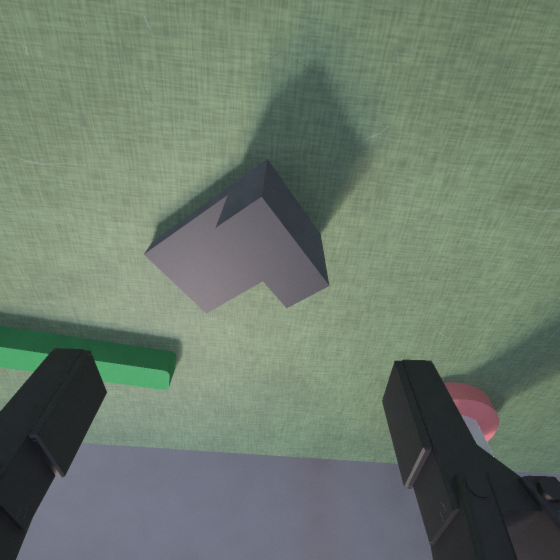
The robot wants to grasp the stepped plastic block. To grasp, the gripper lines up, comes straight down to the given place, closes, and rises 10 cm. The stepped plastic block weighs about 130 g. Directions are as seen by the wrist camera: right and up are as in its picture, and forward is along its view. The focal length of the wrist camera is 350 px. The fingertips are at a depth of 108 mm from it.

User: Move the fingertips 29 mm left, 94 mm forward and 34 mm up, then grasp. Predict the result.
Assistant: A finger hits the stepped plastic block on the way in.

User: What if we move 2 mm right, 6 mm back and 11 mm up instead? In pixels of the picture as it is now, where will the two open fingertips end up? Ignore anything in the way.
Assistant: (96, 340) and (400, 349)

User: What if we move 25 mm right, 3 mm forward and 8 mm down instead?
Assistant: (185, 394) and (464, 403)
